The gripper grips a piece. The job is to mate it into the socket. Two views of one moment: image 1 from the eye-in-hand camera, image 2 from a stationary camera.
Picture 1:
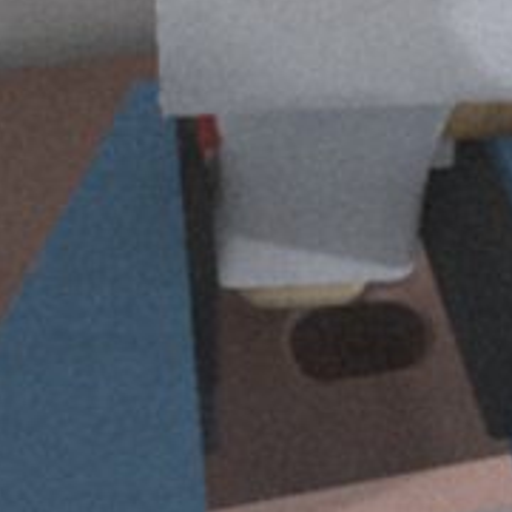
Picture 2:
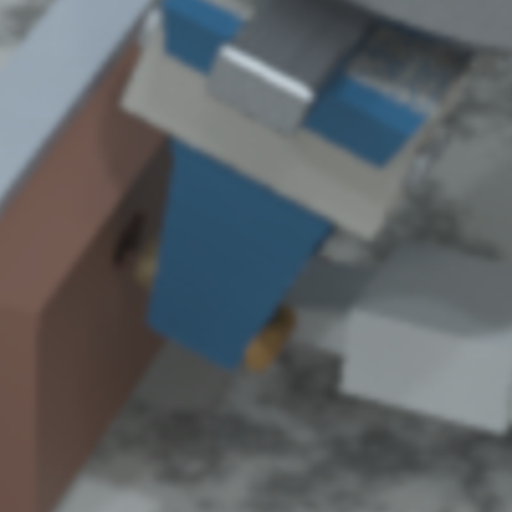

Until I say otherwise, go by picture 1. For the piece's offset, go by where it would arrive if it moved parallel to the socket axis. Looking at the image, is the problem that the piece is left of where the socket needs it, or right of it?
It's left of it.
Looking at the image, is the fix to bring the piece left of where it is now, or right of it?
The fix is to bring it right.
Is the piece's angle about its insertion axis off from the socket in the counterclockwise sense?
No.
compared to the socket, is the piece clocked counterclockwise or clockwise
clockwise
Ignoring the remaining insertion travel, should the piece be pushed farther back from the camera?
No.
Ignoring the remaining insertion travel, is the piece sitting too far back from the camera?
Yes.
